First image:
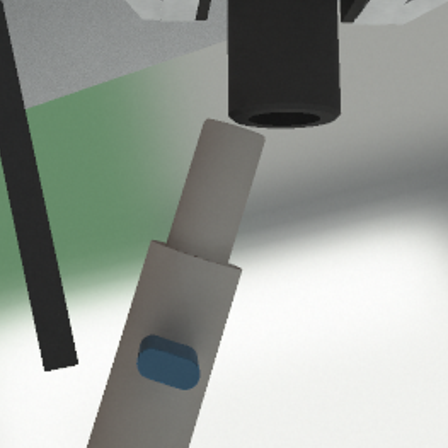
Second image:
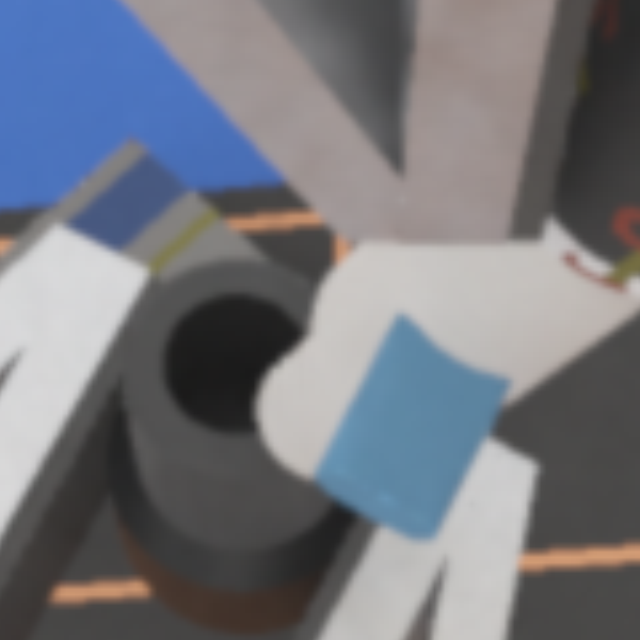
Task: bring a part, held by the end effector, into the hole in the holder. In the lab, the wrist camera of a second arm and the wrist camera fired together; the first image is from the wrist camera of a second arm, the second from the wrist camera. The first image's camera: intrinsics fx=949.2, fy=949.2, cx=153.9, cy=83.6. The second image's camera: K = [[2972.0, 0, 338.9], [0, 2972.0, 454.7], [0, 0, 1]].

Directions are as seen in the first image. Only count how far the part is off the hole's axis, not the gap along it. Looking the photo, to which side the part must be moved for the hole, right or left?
Right

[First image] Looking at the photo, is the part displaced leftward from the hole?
Yes

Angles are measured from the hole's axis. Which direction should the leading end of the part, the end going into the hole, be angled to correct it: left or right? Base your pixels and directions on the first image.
left

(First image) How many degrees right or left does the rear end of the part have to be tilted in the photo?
18° right.

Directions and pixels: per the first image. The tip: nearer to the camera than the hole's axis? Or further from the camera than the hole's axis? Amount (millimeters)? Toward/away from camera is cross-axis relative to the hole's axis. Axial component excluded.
1 mm nearer

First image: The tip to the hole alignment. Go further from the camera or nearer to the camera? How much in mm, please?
1 mm further

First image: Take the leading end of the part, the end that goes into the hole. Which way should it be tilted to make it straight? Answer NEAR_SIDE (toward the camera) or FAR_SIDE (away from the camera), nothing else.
FAR_SIDE

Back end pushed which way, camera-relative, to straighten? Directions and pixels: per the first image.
Toward the camera.
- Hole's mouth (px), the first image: (284, 119)
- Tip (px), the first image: (235, 127)
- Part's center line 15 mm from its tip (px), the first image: (183, 298)
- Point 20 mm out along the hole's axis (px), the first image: (289, 359)
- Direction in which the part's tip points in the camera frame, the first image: [0.30, -0.95, 0.10]
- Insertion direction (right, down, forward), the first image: [0.01, -0.97, 0.23]
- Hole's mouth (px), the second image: (236, 363)
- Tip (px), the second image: (320, 417)
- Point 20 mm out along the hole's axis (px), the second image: (222, 184)
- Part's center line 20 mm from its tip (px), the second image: (500, 268)
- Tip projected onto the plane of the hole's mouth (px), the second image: (320, 424)
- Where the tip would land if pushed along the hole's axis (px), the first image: (235, 116)
